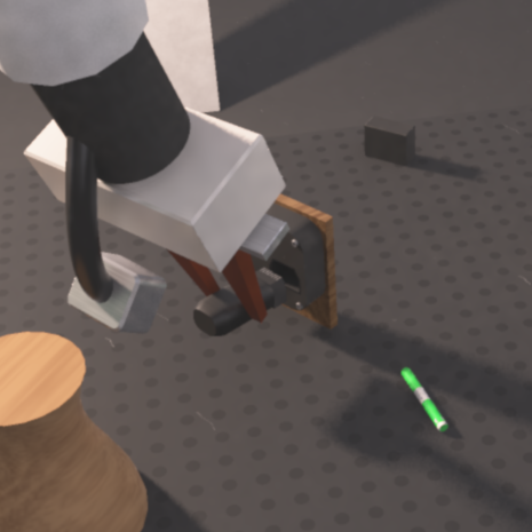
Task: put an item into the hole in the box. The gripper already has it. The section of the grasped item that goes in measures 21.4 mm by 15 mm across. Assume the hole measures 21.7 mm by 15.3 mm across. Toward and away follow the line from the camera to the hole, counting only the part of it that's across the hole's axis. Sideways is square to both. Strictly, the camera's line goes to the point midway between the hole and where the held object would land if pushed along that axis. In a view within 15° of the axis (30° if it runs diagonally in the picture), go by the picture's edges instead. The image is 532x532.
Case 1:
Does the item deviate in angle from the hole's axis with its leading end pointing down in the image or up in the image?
down
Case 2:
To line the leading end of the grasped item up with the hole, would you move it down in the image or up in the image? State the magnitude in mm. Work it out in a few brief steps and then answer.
Leading end at (273, 283), hole at (284, 275)
Gap along the axis ≈ 9.1 mm
Pushed straight in, it lands at (284, 275)
Its miss has a component of 0.2 px up in the image
Scale that way ≈ 1.73 px/mm
Offset = 0.2 / 1.73 = 0.1 mm
Final answer: 0.1 mm down
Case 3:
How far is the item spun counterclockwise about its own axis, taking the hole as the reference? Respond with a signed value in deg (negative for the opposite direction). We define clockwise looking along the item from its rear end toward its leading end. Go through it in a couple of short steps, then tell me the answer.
Across its leading end, its midline runs from (273, 272) to (273, 293)
Matched to the hole, that would run from (273, 272) to (273, 293)
So it's rolled about 0°
Final answer: 0
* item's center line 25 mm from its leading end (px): (241, 301)
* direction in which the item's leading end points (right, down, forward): [0.67, -0.39, 0.63]
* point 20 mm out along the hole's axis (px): (260, 292)
